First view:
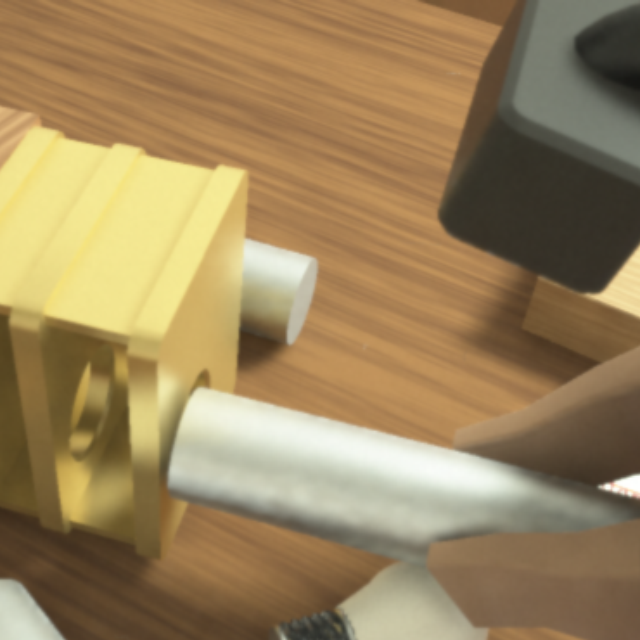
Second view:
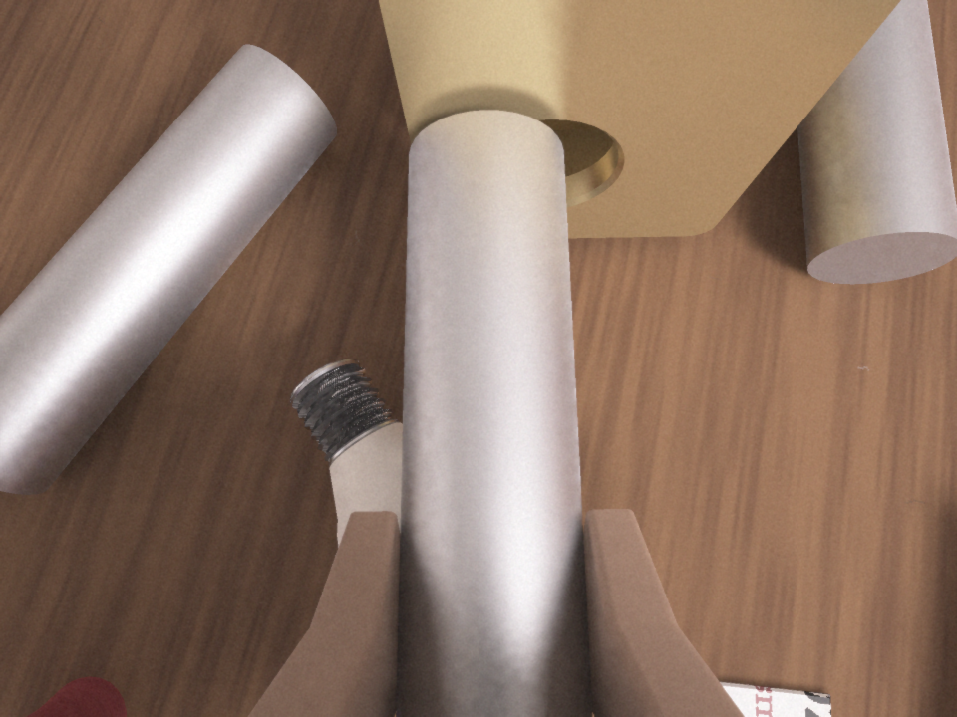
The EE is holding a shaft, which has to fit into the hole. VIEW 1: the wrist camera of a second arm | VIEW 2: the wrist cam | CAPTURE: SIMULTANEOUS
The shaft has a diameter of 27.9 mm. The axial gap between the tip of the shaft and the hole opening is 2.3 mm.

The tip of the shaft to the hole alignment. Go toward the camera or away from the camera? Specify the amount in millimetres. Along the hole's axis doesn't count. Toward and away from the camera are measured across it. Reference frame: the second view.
8.2 mm away
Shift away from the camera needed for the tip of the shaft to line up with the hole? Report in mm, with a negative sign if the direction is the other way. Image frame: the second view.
8.2
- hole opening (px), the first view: [191, 428]
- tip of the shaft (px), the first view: [186, 442]
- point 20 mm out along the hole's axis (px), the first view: [266, 448]
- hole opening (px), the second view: [541, 171]
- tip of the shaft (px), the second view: [486, 160]
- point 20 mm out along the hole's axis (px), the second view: [545, 267]
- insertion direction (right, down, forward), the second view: [-0.01, -0.97, 0.24]
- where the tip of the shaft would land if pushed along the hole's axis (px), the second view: [486, 149]
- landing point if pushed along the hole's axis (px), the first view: [177, 440]
